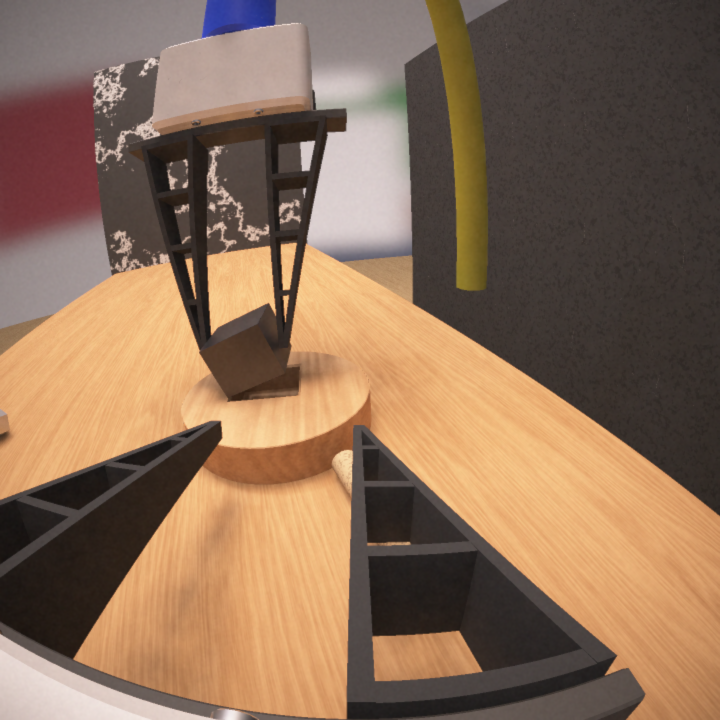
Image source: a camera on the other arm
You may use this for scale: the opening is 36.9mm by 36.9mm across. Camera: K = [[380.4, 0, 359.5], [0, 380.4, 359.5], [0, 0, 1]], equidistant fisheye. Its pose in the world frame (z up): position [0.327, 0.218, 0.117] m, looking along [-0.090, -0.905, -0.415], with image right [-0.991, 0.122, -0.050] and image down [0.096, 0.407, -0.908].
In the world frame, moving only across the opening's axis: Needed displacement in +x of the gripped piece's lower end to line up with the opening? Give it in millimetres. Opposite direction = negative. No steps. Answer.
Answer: -2.0
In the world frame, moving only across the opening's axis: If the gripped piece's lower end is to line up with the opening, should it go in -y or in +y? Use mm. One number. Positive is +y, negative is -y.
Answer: -0.8
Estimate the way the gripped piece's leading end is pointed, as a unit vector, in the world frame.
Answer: [-0.34, 0.00, -0.94]
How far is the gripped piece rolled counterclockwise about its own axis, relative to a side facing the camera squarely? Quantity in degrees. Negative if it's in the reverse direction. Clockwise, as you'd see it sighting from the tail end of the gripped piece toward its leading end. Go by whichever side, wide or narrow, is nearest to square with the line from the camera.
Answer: -22.1
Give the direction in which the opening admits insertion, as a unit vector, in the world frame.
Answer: [0.00, 0.00, -1.00]
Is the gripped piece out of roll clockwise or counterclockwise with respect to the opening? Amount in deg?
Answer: Clockwise, 3.5°
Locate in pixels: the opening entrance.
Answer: x=266, y=381
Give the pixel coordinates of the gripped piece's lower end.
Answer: x=261, y=370
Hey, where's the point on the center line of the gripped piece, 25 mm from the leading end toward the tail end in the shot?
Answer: x=238, y=332
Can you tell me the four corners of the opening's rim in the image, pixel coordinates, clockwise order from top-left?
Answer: x=240, y=370, x=299, y=364, x=298, y=394, x=229, y=400
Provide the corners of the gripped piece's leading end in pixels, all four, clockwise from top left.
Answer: x=241, y=368, x=292, y=345, x=285, y=373, x=227, y=398
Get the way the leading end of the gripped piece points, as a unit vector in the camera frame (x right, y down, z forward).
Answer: [0.39, 0.82, 0.42]
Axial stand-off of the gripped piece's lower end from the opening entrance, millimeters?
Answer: 7.3 mm
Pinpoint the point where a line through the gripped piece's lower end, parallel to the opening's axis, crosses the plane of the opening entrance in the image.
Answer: x=263, y=382
